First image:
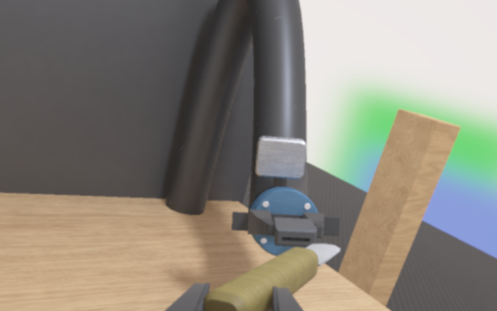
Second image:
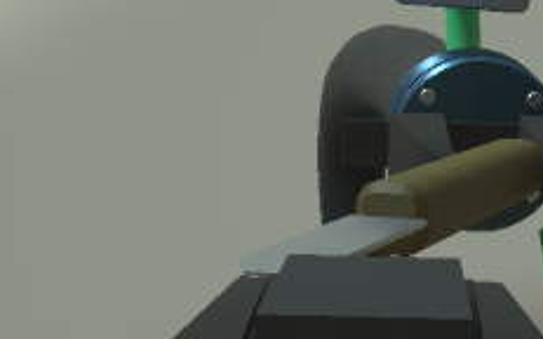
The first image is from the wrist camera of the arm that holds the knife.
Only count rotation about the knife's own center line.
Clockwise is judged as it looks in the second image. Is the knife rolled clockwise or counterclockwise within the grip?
Counterclockwise

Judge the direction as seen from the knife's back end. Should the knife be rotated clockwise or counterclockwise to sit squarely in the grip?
Counterclockwise
